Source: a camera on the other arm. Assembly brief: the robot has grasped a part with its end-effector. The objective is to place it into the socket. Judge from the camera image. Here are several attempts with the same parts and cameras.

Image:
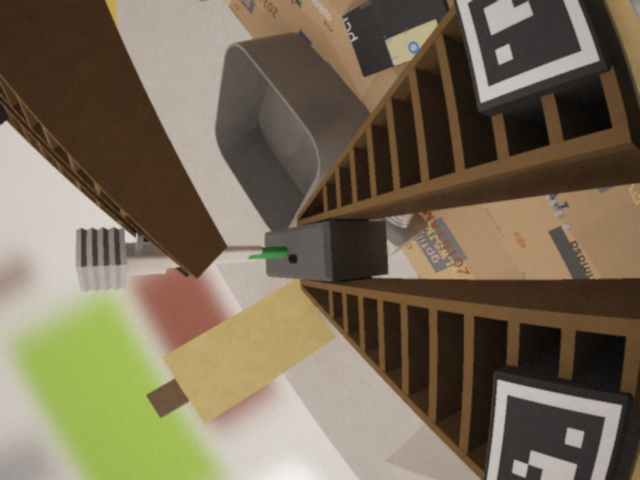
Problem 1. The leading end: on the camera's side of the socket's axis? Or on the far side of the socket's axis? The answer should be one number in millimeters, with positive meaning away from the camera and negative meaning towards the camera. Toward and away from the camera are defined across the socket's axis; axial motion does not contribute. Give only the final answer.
+2
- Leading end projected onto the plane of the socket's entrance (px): (288, 251)

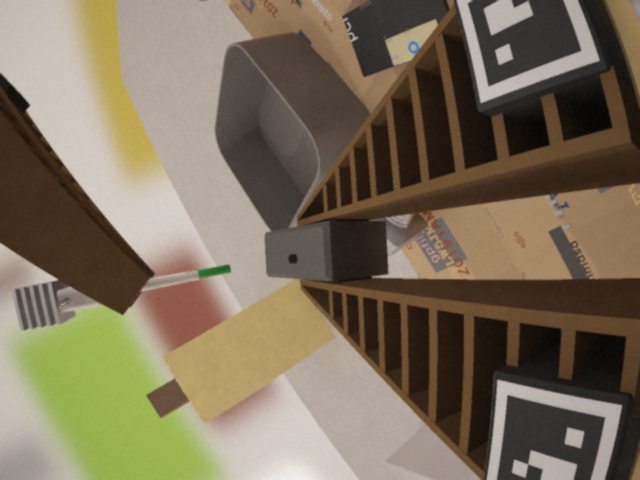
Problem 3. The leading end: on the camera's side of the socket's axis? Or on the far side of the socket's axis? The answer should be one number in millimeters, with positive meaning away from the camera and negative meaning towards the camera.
-2
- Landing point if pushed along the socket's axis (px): (296, 263)

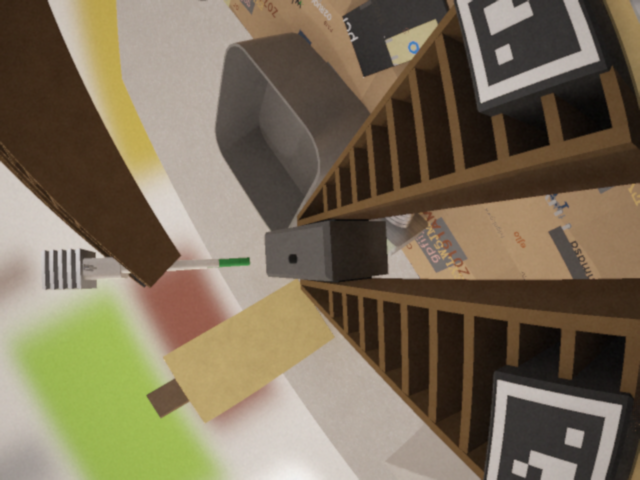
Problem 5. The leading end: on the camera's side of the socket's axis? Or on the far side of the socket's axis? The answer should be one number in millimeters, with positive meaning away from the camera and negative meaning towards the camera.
0
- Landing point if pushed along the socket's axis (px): (292, 258)

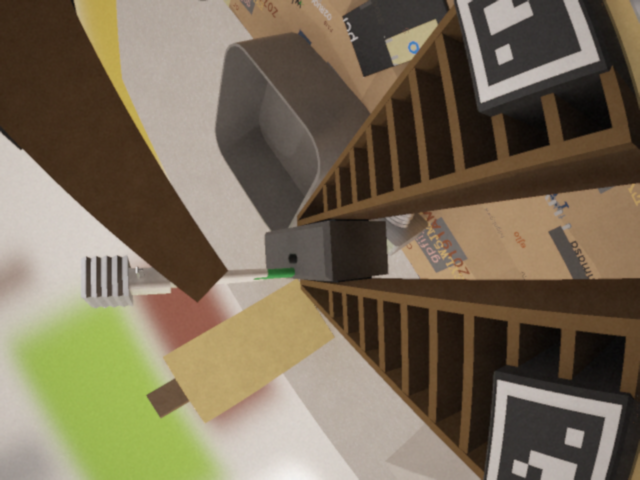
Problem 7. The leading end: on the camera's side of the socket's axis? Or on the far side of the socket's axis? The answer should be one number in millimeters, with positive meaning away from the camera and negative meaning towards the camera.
0
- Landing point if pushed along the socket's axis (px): (293, 272)

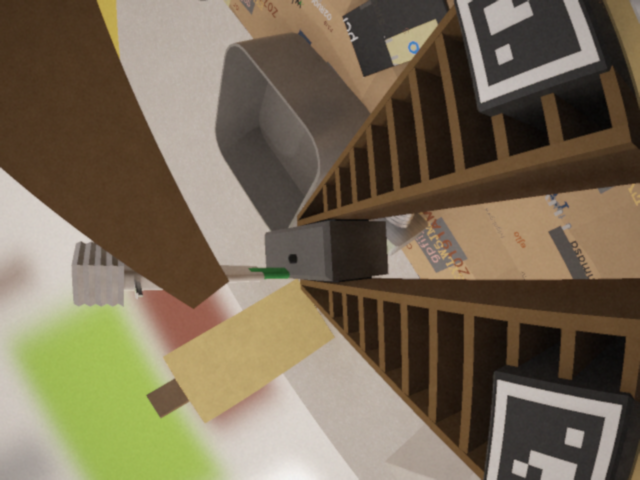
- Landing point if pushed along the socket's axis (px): (293, 272)

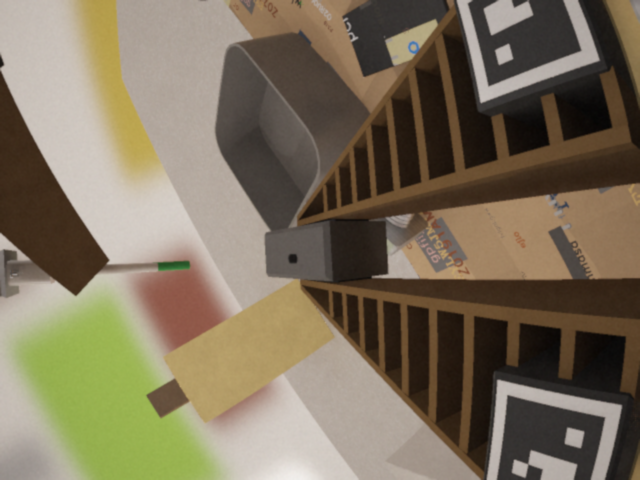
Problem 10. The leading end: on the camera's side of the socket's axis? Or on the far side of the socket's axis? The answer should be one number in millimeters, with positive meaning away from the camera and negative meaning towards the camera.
0
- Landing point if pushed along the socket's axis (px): (292, 258)

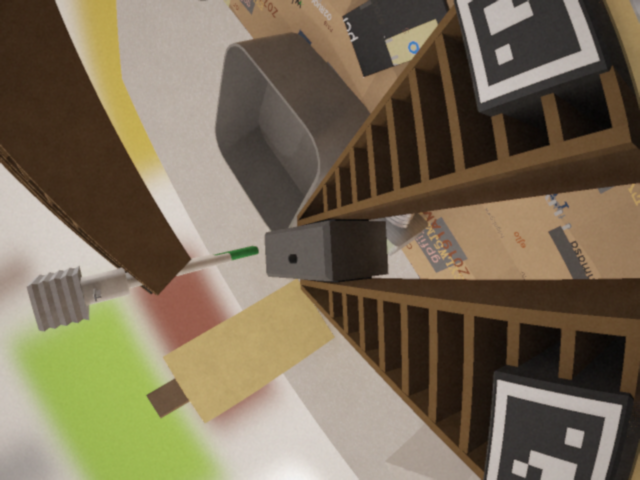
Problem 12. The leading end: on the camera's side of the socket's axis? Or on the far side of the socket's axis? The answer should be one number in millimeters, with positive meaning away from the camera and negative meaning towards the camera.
-2
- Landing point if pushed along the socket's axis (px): (296, 247)
